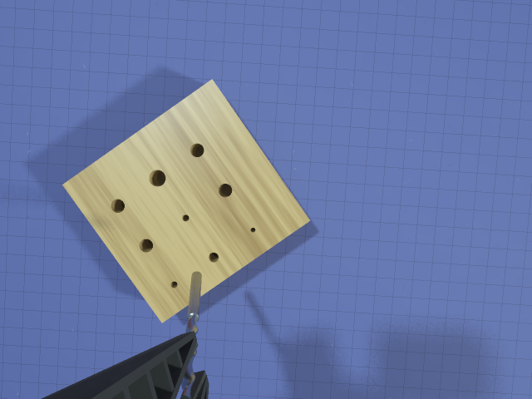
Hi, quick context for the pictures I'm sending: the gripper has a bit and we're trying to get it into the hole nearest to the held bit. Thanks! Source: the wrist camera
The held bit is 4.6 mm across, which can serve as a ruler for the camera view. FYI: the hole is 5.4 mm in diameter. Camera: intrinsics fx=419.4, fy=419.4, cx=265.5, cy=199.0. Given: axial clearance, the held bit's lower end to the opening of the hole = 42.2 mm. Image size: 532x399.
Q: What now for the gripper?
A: Swing the bit's rear end 6° left and 19° up in the image, pivoting on its leading end. Shift the bit 2.6 mm right. Then slide it straight in.
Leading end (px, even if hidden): (196, 275)
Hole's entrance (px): (213, 257)
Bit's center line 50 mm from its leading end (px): (190, 353)
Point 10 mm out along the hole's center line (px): (211, 261)
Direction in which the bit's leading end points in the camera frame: [-0.11, -0.37, 0.92]
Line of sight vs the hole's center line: 13°
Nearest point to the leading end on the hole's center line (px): (202, 274)
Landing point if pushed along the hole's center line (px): (208, 257)
